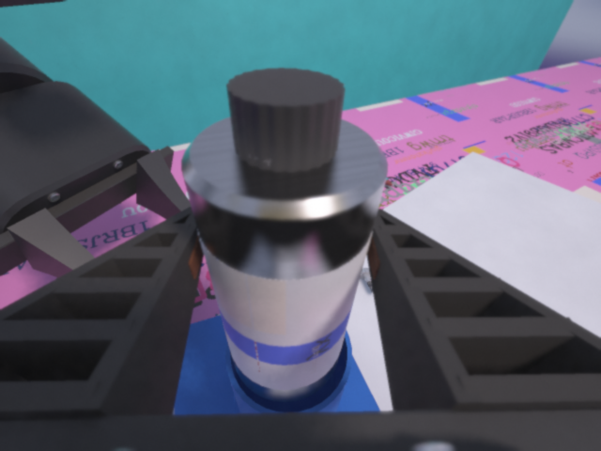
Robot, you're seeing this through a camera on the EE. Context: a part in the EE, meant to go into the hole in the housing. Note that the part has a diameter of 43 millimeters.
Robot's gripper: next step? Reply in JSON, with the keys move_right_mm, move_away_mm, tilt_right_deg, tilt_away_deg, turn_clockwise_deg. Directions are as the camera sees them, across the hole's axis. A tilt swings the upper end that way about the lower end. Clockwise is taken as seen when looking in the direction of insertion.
{"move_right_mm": 1.4, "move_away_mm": 0.4, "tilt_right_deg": 0, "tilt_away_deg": 0, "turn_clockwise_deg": 0}
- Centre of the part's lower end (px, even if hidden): (286, 345)
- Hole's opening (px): (289, 346)
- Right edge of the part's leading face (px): (333, 345)
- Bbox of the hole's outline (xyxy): [230, 297, 347, 412]
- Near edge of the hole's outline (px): (289, 412)
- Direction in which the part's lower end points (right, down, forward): [-0.03, 0.74, 0.67]
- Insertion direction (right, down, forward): [-0.03, 0.74, 0.67]
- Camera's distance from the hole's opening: 13.4 cm
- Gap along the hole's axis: 1.8 mm
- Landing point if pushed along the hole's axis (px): (286, 347)
